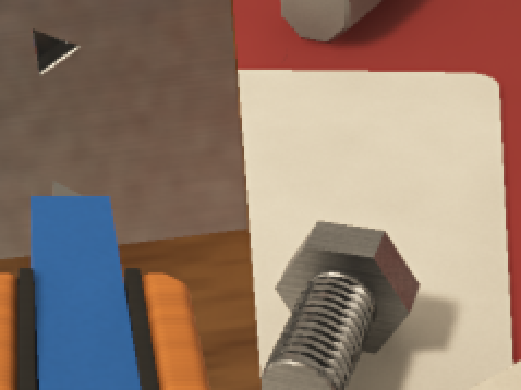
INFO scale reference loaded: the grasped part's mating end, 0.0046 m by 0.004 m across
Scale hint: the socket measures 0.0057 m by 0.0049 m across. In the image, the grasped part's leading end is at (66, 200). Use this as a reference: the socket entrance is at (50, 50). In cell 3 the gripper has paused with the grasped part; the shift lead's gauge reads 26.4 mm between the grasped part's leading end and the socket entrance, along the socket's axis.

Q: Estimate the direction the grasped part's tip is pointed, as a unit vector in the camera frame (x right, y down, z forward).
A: [-0.01, -0.40, 0.92]
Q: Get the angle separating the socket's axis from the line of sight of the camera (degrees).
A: 24°
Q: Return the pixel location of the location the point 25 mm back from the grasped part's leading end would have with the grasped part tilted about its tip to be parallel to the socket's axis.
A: (80, 367)
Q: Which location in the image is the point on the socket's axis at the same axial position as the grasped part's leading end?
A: (58, 163)
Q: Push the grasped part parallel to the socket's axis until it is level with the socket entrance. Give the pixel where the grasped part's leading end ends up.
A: (57, 82)
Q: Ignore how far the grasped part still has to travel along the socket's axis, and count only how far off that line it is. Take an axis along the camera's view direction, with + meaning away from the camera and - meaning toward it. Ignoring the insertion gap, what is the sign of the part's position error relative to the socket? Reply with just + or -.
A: +
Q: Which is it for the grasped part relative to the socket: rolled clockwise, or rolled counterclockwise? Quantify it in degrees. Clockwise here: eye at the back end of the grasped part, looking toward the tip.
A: clockwise, 8°
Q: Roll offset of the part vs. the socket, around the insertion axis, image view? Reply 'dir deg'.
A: cw 8
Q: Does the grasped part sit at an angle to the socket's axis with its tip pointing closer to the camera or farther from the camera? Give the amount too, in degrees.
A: farther, 1°
